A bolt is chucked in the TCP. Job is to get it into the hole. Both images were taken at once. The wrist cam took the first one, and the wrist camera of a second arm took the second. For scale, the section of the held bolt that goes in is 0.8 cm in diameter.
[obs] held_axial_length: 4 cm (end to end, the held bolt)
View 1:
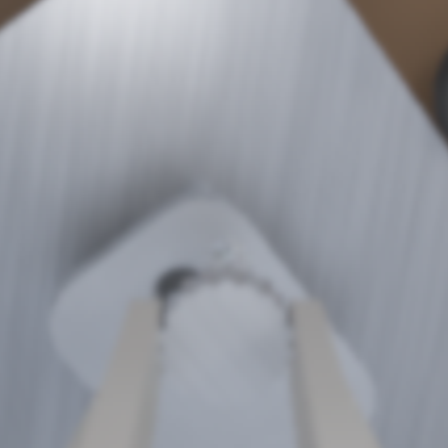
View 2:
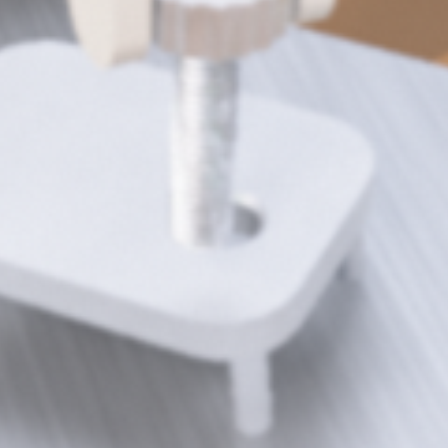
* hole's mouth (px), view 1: (181,293)
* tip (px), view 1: (227,258)
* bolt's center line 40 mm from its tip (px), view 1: (226,344)
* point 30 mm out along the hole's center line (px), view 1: (193,354)
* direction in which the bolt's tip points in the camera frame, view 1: [-0.13, -0.21, 0.97]
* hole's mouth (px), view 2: (226,219)
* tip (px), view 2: (200,231)
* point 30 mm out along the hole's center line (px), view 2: (211,41)
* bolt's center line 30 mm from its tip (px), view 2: (208,35)
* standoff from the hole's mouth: 9 mm
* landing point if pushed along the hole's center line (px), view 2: (205,283)
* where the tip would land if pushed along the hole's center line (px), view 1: (222,243)
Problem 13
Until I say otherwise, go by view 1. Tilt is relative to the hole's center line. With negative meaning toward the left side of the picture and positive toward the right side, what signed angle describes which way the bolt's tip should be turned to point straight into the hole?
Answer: -6°
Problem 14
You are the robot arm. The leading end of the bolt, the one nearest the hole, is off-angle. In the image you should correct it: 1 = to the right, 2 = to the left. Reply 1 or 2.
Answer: 2
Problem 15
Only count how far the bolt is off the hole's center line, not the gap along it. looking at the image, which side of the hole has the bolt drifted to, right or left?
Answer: right
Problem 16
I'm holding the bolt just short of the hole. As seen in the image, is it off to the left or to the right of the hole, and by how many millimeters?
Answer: To the right, 10 mm
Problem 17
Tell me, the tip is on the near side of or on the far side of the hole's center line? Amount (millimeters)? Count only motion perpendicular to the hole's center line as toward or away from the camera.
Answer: near side, 7 mm
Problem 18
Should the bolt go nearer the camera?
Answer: No
